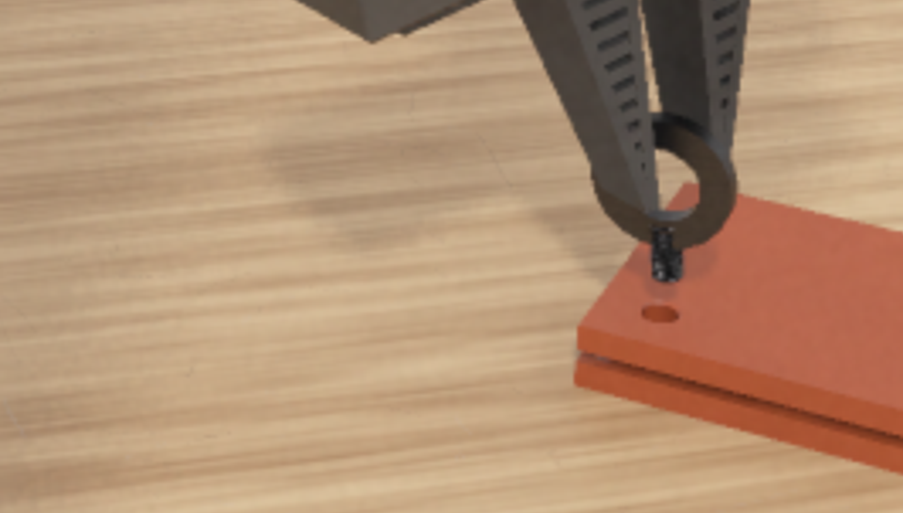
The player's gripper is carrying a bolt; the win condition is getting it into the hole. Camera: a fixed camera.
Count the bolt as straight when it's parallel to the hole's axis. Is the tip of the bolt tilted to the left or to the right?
The tip is tilted to the right.
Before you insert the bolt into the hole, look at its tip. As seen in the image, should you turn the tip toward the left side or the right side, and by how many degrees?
The left side, 6 degrees
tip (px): [667, 275]
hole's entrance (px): [659, 312]
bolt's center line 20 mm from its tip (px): [665, 204]
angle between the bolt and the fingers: 5°
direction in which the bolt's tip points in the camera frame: [0.10, 0.83, 0.55]
